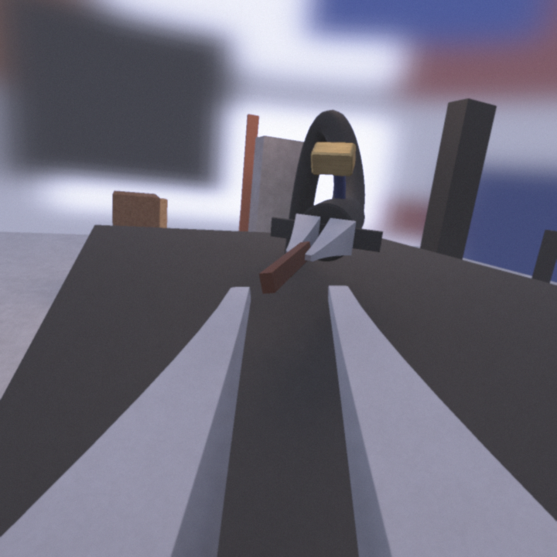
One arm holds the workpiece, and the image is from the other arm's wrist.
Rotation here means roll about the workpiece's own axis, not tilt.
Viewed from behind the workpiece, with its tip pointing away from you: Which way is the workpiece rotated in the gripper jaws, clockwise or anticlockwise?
Clockwise

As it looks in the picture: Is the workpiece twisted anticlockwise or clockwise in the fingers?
Anticlockwise

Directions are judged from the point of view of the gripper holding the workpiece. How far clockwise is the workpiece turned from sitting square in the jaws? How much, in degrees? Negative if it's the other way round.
+15
